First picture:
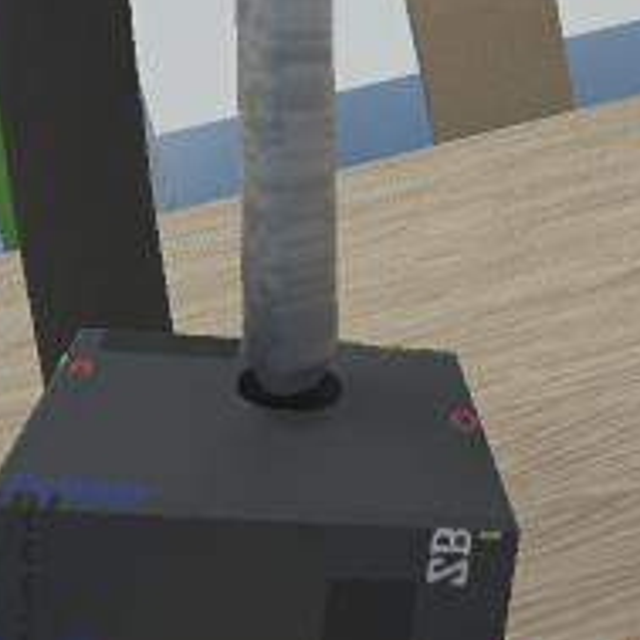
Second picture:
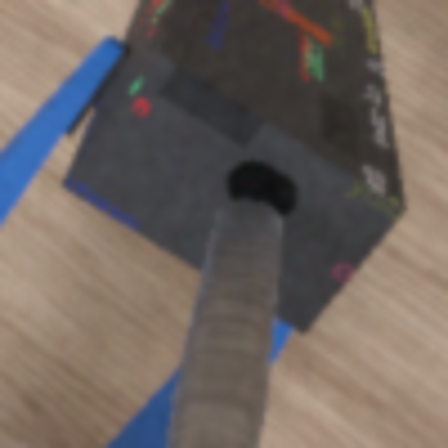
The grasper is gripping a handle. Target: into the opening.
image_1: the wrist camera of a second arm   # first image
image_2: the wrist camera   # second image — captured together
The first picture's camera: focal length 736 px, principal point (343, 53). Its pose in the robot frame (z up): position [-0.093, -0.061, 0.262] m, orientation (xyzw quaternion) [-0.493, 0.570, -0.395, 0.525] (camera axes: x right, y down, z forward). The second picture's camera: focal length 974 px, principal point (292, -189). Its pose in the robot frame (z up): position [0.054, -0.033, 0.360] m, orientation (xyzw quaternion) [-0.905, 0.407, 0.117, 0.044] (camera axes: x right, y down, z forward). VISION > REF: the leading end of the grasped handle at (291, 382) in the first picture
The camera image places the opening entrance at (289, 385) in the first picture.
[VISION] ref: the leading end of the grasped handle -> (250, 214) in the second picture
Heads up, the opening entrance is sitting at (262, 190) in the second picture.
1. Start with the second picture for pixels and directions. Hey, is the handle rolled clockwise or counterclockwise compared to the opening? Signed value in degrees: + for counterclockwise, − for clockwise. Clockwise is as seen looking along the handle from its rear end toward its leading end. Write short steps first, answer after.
Across its leading end, its midline runs from (230, 212) to (270, 216)
Matched to the opening, that would run from (233, 202) to (267, 225)
So it's rolled about 30° counterclockwise
Answer: 30

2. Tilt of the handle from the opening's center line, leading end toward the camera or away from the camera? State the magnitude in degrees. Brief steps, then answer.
If it were straight, the handle would be seen about 35° from end-on
It's seen about 26° from end-on
Its rear end leans 35 - 26 = 9° toward the camera, so its leading end points away from the camera
Answer: Away, 9°

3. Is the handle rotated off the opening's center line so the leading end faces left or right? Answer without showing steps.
Right

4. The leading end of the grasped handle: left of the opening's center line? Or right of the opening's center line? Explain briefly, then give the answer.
Leading end at (250, 214), opening at (262, 190)
Gap along the axis ≈ 2.3 mm
Pushed straight in, it lands at (251, 204)
Its miss has a component of 9.6 px left
Scale that way ≈ 6.49 px/mm
Offset = 9.6 / 6.49 = 1.5 mm
Answer: Left

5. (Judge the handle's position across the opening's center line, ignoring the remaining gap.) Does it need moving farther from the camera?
No.

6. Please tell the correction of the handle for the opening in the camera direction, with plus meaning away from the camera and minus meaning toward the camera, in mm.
-2.7 mm

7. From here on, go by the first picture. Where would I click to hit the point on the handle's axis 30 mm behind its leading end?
(286, 96)

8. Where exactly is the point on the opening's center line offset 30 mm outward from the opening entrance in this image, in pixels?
(314, 118)

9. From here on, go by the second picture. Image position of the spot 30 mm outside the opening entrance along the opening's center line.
(250, 335)

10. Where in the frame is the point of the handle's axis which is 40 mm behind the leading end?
(222, 385)

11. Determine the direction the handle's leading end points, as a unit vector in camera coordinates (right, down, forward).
[0.03, -0.06, 1.00]

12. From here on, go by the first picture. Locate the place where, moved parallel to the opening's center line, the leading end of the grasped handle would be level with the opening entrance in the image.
(289, 402)
